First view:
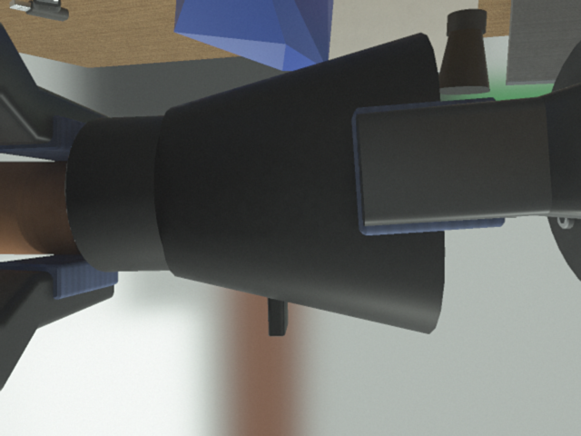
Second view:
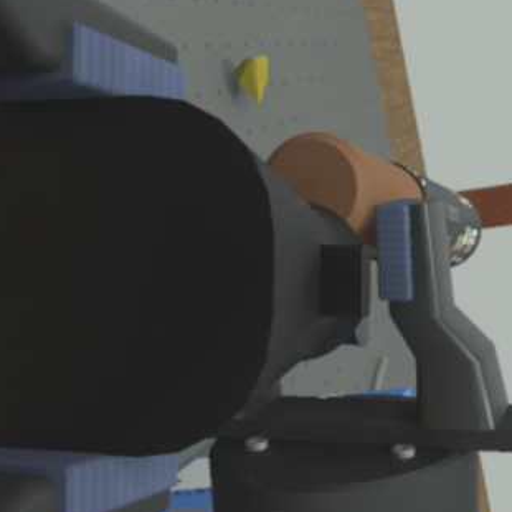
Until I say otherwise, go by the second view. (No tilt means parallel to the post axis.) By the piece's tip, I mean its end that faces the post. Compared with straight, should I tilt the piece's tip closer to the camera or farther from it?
Farther from the camera.
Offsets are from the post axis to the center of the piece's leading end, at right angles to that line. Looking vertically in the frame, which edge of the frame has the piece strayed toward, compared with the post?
The bottom edge
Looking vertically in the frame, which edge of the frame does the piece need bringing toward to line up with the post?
The top edge
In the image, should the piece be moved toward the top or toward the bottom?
Top
